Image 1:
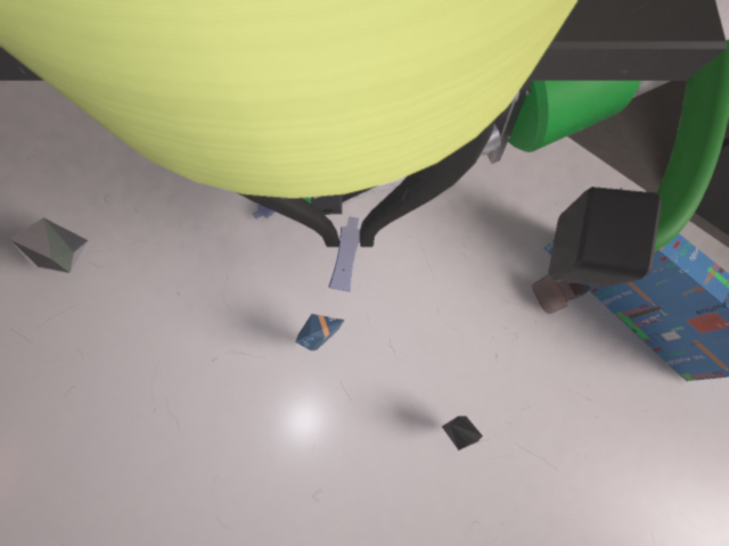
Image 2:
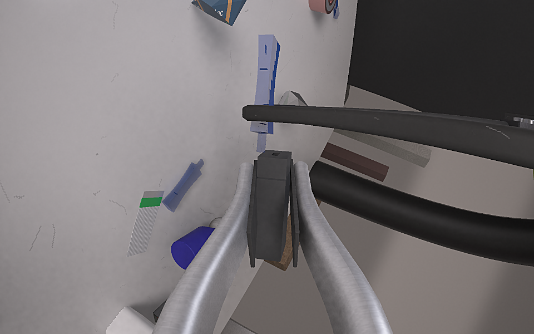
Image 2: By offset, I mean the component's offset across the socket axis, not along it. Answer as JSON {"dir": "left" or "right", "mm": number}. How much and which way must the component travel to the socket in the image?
{"dir": "right", "mm": 5.3}
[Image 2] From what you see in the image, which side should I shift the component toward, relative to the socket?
The right
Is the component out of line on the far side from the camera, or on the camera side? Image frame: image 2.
On the camera side, 13.1 mm.
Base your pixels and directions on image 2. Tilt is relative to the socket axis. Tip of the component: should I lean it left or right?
Right.
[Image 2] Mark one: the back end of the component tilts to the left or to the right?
right
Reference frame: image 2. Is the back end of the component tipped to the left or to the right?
right
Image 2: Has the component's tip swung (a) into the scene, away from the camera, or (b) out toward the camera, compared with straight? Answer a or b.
b
